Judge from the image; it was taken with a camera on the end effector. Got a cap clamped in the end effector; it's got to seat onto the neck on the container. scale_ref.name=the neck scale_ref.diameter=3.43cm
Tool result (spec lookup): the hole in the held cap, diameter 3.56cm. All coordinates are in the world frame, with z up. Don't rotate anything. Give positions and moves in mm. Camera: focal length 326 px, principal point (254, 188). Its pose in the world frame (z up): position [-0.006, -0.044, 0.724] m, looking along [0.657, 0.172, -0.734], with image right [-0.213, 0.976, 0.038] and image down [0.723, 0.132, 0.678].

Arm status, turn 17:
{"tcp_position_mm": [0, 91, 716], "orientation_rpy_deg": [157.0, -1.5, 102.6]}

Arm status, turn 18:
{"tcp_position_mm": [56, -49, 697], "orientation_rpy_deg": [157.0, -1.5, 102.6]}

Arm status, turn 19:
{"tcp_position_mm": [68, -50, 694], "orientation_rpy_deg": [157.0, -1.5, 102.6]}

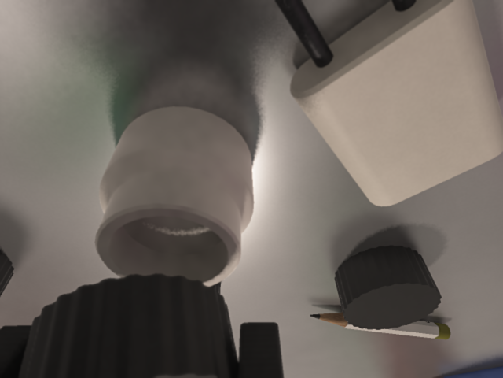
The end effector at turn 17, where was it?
[0, 91, 716]
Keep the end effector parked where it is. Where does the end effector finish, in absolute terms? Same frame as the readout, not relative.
[68, -50, 694]
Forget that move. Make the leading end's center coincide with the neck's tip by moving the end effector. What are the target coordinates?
[61, -46, 680]
